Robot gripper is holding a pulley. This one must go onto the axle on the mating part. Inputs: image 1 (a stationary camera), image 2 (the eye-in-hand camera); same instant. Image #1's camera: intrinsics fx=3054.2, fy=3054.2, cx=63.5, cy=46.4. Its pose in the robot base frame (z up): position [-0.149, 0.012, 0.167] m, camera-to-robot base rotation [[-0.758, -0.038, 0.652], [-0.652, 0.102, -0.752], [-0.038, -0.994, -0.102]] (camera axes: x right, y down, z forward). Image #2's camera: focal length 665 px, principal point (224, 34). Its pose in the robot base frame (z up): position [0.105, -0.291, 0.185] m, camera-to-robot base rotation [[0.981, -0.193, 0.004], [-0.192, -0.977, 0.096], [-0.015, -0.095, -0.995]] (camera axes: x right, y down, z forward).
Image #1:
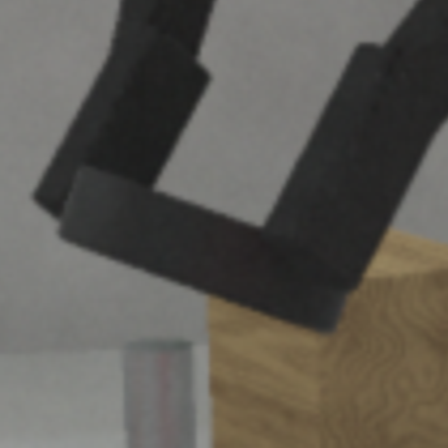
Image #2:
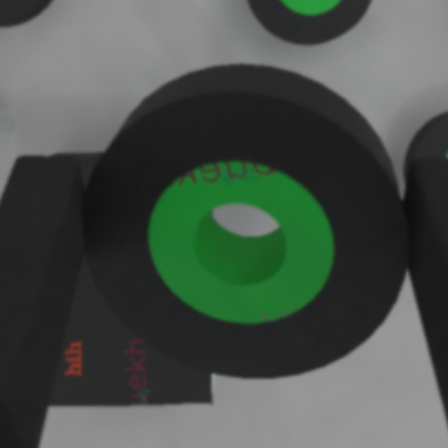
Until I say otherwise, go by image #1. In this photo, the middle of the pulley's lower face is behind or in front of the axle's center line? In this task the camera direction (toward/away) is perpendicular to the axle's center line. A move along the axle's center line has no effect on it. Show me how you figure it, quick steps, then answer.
Leading end at (193, 287), axle at (157, 345)
Gap along the axis ≈ 8.1 mm
Pushed straight on, it lands at (195, 346)
Its miss has a component of 1.6 px toward the viewer
Scale that way ≈ 1.48 px/mm
Offset = 1.6 / 1.48 = 1.1 mm
=> in front
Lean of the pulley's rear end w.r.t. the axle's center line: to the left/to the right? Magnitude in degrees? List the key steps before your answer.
Leading end at (193, 287)
10 mm back along its center line: (218, 217)
If it were straight, that would be at (191, 213)
The difference has a component of 27.3 px to the right
At about 7.43 px/mm, that's 27.3 / 7.43 = 3.7 mm
Its rear end leans asin(3.7 / 10) = 22° that way, so its leading end points to the left
=> right, 22°
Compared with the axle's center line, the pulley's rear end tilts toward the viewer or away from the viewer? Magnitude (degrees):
away, 9°
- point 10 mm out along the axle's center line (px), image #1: (154, 272)
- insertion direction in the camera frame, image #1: [0.04, 0.99, 0.10]
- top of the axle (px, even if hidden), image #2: (275, 169)
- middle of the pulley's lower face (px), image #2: (248, 199)
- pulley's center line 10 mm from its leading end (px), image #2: (240, 243)
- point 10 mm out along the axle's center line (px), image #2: (279, 177)
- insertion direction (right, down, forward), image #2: [0.01, 0.10, 1.00]
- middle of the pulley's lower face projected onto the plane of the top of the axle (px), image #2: (247, 191)
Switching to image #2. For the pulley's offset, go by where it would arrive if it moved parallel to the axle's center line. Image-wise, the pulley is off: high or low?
Low
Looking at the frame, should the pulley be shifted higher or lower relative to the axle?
Higher
